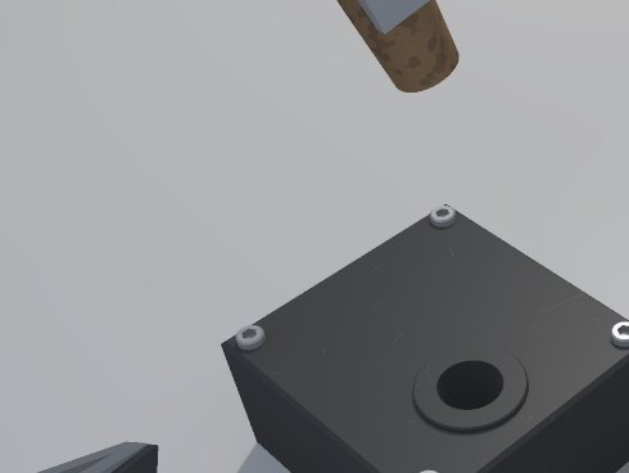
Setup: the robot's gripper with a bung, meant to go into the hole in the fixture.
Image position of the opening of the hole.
(470, 384)
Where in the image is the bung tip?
(426, 68)
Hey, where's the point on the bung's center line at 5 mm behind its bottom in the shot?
(413, 45)
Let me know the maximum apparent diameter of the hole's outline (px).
68 px
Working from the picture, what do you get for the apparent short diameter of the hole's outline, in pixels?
49 px
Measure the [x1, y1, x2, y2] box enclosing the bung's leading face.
[394, 44, 459, 92]
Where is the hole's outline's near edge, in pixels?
(474, 409)
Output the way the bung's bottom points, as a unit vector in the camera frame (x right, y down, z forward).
[0.34, 0.60, 0.73]
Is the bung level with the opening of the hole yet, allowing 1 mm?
no
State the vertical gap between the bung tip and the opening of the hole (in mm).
83.9 mm
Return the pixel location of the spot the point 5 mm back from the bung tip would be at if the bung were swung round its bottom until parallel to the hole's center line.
(422, 42)
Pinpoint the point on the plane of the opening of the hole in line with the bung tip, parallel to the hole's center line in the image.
(476, 391)
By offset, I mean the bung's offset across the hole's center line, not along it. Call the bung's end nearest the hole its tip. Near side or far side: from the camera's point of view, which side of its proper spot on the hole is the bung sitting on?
Near side
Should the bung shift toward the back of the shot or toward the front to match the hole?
Toward the back
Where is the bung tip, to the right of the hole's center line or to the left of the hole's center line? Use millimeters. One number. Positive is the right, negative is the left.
1.1
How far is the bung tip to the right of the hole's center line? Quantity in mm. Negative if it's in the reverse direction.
1.1
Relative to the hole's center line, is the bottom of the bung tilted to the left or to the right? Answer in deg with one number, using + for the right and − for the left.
18.1
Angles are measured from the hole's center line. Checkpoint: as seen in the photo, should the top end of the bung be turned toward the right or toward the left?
right
